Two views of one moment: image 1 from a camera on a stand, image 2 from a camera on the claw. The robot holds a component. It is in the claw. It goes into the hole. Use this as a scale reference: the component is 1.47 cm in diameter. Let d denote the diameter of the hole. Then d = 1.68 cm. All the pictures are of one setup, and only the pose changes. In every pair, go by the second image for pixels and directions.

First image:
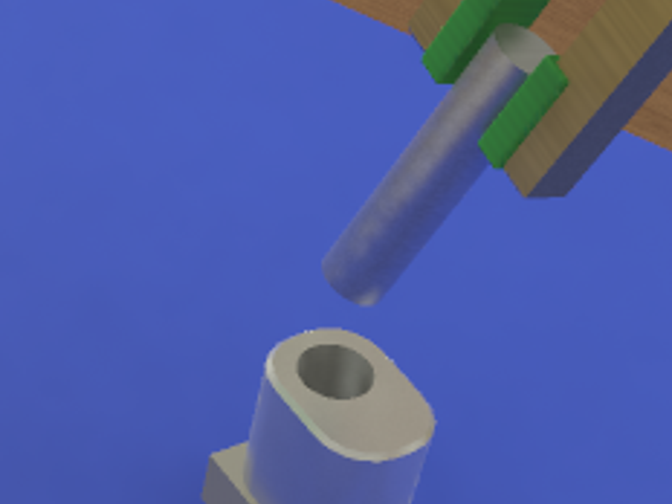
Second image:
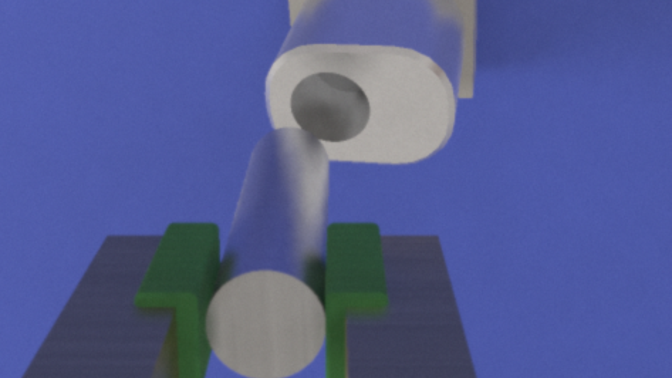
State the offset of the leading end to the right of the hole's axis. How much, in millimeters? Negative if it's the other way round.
-3.4

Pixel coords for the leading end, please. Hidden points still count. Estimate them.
(289, 164)

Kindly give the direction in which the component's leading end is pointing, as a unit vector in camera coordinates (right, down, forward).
[0.00, -0.25, 0.97]

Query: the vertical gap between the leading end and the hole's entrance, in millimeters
22.9

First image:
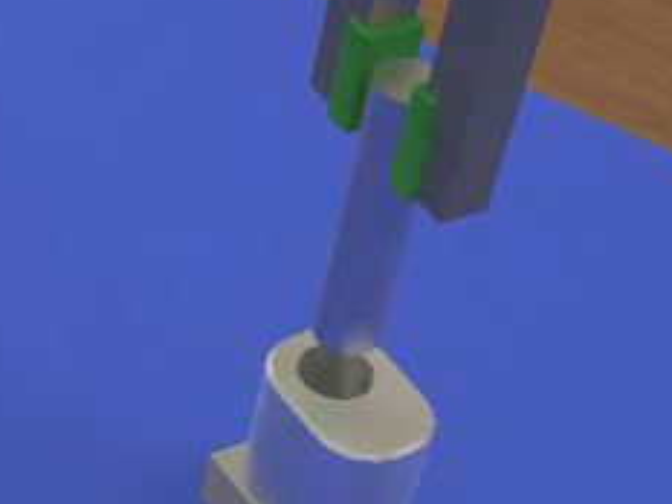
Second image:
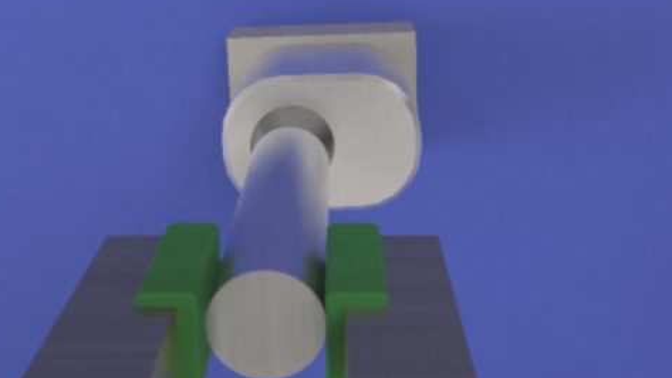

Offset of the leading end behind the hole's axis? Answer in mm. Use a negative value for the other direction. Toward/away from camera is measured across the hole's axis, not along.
0.0

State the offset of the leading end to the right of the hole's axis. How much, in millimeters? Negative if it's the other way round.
0.0

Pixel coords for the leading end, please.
(289, 164)

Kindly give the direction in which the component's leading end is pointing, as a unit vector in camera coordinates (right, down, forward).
[0.00, -0.25, 0.97]

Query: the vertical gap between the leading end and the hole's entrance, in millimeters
11.6
